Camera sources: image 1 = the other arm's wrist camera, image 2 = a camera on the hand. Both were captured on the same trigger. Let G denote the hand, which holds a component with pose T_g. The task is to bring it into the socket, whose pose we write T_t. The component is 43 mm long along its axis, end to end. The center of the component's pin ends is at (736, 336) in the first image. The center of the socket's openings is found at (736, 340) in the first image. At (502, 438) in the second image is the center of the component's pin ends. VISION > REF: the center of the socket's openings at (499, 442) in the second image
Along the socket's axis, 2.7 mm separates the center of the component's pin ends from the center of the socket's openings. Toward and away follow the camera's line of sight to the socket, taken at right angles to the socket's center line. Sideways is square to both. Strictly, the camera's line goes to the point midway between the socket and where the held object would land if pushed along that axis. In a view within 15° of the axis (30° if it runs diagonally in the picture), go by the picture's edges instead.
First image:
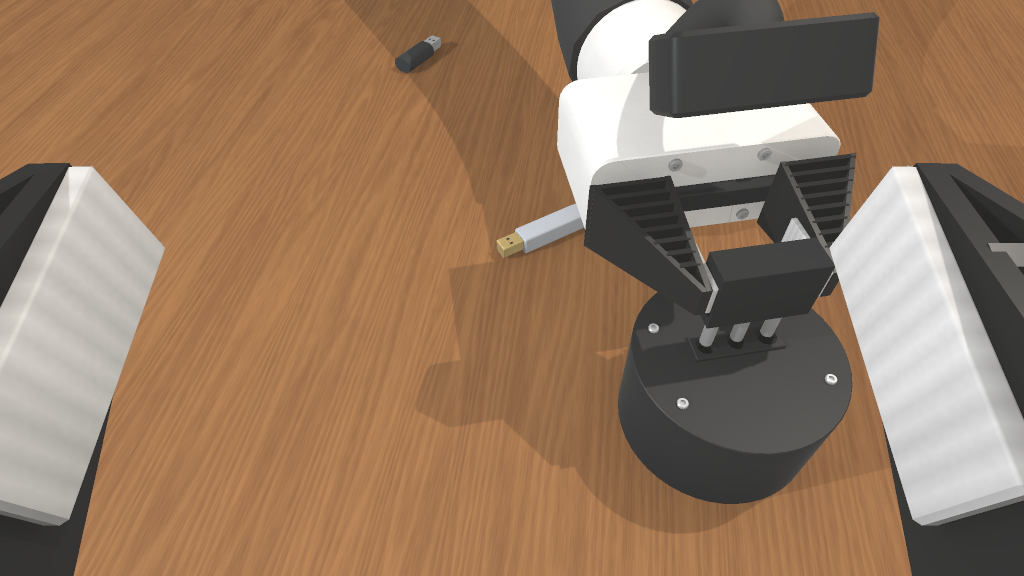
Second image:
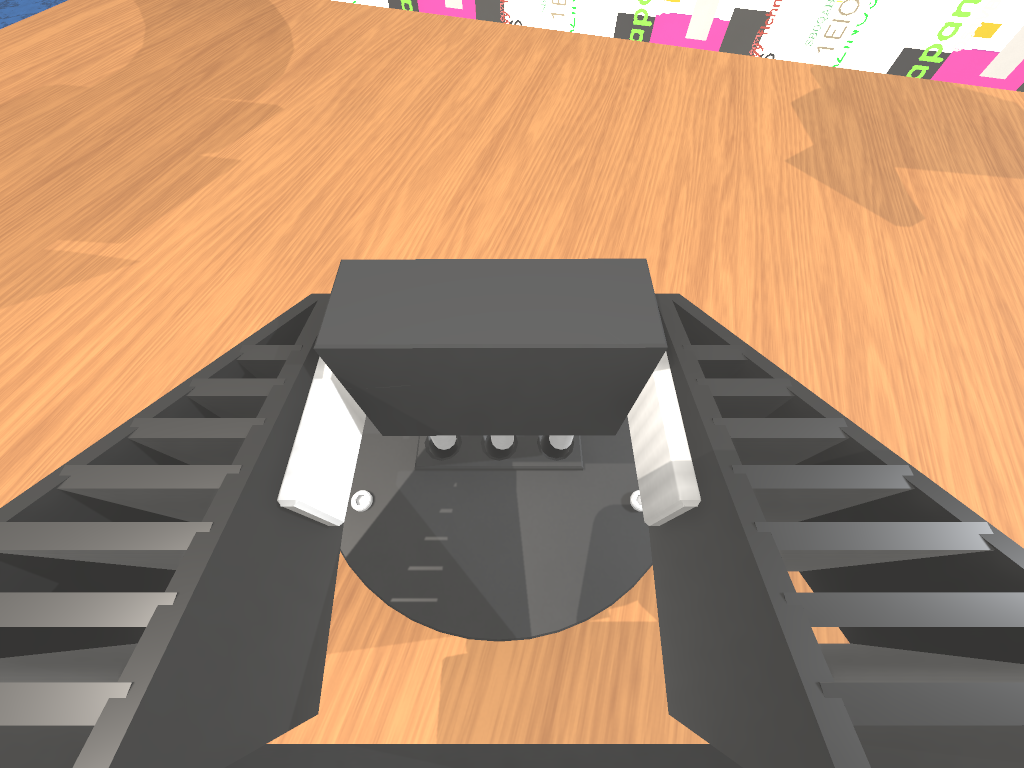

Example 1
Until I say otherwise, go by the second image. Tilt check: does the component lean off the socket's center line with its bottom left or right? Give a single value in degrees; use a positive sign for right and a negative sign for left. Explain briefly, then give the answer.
Bottom at (502, 438)
30 mm back along its center line: (496, 361)
If it were straight, that would be at (497, 361)
The difference has a component of 0.8 px left
At about 7.09 px/mm, that's 0.8 / 7.09 = 0.1 mm
Its upper end leans asin(0.1 / 30) = 0° that way
Final answer: 0

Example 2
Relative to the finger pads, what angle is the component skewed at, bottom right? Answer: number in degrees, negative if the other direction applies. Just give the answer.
0
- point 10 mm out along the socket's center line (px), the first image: (743, 325)
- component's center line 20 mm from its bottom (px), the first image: (751, 303)
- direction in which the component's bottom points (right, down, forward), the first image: [0.01, 0.64, 0.77]
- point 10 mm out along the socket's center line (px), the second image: (497, 424)
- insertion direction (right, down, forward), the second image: [0.00, 0.50, 0.86]
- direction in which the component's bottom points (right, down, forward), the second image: [0.00, 0.50, 0.86]
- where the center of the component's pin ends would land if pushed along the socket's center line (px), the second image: (502, 443)
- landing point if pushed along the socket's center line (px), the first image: (734, 340)

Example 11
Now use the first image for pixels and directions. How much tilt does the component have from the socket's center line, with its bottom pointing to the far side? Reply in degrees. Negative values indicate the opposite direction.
0
